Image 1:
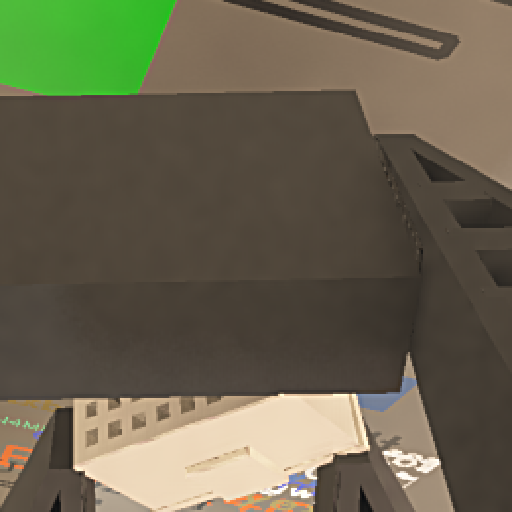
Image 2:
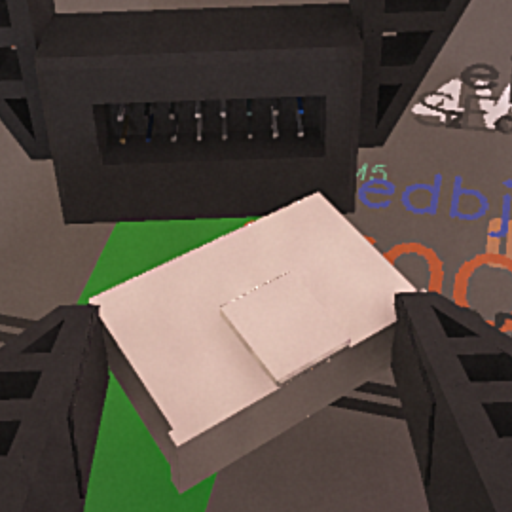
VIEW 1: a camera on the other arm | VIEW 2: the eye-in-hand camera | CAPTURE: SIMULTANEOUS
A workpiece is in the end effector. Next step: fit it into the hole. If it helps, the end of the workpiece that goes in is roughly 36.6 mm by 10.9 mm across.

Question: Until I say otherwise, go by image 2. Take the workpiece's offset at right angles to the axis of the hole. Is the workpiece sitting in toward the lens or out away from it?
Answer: out

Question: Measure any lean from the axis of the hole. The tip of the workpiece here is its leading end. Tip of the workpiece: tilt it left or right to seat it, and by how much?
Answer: Right by 33°

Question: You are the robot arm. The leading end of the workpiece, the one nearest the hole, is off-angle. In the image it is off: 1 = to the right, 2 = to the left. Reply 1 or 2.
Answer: 2

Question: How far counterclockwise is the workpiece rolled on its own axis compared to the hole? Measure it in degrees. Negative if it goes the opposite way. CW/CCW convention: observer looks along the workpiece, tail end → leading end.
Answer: 0

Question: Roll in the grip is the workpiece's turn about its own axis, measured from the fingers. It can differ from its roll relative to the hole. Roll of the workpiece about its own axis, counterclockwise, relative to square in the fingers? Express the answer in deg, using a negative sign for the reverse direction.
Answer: -4

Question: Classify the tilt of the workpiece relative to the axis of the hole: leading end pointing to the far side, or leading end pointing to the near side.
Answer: near side

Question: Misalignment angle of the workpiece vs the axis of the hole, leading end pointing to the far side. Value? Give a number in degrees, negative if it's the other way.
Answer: -10
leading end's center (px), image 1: (174, 393)
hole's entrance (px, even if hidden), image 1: (174, 309)
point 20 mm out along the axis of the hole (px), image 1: (176, 411)
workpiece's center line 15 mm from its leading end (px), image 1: (225, 428)
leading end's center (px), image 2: (210, 266)
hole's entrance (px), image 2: (211, 131)
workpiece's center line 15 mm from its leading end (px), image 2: (270, 341)
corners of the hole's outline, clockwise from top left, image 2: (91, 104), (326, 95), (325, 156), (101, 165)
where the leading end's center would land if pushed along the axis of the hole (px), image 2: (212, 167)
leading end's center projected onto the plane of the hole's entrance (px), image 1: (172, 266)
